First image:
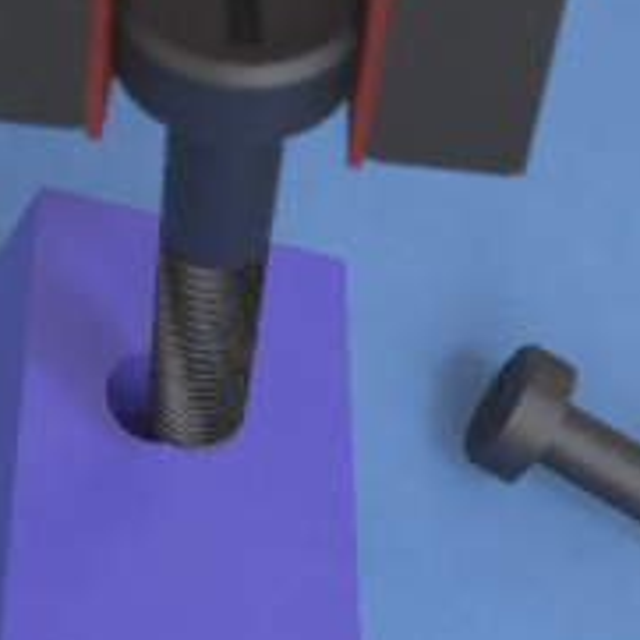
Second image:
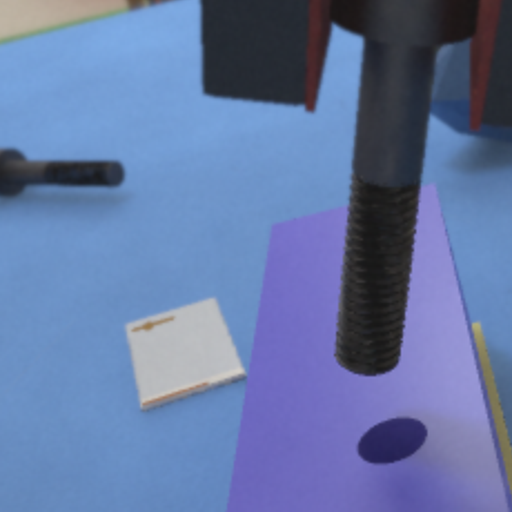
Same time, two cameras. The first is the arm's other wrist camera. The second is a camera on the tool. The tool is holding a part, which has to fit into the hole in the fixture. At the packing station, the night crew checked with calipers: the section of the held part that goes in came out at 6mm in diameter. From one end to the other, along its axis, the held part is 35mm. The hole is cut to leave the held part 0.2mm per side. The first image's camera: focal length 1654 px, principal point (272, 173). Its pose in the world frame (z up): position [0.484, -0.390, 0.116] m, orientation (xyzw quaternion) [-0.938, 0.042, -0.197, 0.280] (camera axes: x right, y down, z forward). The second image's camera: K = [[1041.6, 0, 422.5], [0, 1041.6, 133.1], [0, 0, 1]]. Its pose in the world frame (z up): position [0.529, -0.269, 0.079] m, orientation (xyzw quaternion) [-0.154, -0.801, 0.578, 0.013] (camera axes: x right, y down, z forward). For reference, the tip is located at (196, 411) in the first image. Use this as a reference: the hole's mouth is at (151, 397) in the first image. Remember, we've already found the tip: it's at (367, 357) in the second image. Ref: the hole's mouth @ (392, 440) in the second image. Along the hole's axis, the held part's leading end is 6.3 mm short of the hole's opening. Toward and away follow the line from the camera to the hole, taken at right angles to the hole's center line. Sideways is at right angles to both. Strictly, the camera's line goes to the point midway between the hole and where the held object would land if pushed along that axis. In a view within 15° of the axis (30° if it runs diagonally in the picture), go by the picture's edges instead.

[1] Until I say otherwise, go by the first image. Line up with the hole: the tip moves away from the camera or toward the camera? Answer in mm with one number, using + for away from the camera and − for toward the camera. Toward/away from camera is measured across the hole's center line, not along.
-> 2.8

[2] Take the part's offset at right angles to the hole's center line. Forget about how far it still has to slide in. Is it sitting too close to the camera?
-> Yes

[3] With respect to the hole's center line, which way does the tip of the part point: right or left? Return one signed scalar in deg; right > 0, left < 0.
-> 19

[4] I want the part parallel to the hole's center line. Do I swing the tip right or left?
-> Left

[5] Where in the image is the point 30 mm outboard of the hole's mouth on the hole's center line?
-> (369, 147)

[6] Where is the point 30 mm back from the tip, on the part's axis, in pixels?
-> (232, 67)

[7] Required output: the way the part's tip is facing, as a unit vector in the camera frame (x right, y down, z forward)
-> [-0.09, 0.64, 0.76]

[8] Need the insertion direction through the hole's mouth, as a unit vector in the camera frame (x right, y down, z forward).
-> [-0.42, 0.53, 0.74]

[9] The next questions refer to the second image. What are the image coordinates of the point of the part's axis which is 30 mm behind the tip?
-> (401, 34)

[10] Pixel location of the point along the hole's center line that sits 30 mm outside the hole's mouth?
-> (296, 124)

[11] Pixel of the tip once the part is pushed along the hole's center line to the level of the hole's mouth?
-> (385, 416)

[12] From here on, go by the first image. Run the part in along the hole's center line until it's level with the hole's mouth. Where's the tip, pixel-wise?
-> (157, 453)

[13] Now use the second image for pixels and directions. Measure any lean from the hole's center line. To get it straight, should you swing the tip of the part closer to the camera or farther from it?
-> closer
